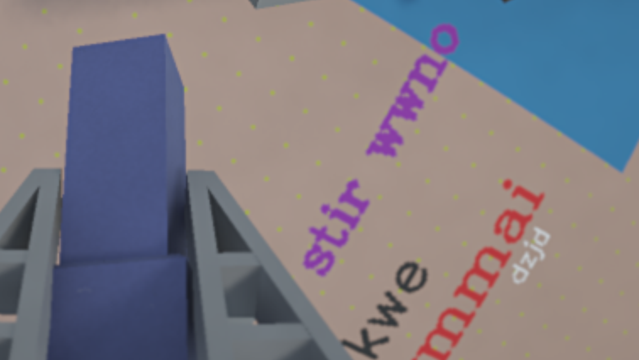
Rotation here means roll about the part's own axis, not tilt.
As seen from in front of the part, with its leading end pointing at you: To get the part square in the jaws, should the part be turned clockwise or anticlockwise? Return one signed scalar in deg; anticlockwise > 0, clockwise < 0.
15

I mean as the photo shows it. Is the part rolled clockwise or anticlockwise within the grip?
anticlockwise

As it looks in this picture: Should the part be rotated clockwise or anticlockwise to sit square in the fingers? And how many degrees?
15° clockwise
